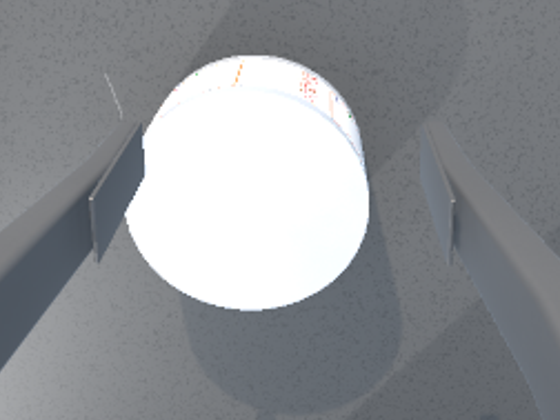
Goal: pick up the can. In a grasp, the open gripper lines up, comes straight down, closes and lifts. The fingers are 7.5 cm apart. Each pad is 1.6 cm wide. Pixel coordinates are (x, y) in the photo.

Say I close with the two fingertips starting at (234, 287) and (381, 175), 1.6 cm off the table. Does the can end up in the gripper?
No.
